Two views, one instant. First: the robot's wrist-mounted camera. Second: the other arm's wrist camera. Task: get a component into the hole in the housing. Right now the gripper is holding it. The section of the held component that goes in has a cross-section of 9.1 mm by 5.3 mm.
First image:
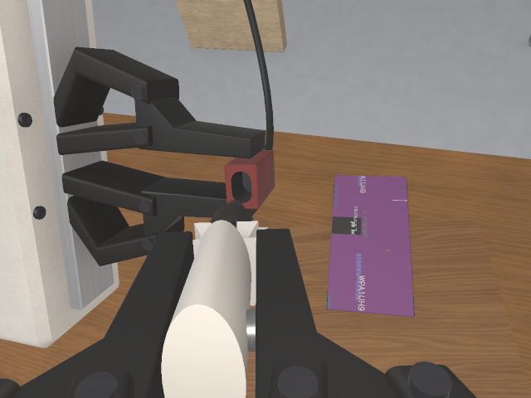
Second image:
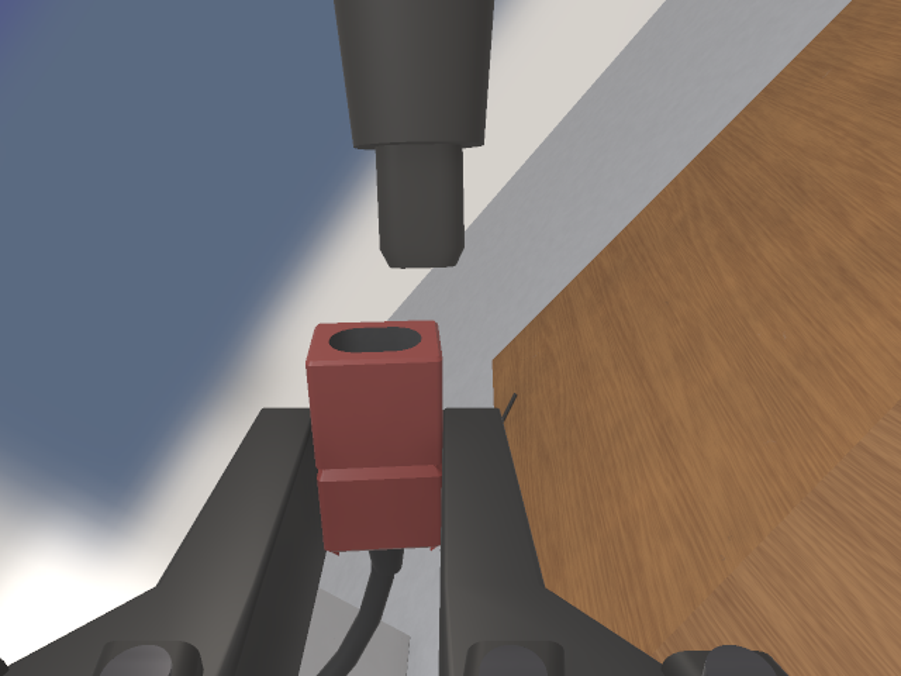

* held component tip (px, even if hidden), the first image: [235, 212]
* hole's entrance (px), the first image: [241, 187]
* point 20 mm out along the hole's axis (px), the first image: [220, 207]
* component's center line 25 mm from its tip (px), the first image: [229, 245]
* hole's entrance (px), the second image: [375, 339]
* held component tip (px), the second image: [422, 266]
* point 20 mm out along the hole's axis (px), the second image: [365, 157]
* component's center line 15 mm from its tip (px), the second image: [418, 121]
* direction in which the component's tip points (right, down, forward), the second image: [0.02, 0.98, 0.20]
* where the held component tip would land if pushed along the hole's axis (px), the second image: [424, 336]
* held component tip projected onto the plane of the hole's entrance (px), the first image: [243, 204]

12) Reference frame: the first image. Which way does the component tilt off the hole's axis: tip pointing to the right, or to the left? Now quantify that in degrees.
14° left

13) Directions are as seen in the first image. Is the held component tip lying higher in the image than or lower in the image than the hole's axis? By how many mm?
5.5 mm lower

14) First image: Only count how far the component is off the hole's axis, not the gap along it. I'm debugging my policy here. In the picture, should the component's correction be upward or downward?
Upward

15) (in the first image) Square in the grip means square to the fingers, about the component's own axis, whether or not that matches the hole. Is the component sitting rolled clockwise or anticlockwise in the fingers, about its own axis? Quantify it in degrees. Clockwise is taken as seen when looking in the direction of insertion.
0°

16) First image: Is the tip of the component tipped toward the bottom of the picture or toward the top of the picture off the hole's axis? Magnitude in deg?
1° down

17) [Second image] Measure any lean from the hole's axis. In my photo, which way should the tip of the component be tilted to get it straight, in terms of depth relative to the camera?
Away from the camera

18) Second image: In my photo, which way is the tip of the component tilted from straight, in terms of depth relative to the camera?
Toward the camera
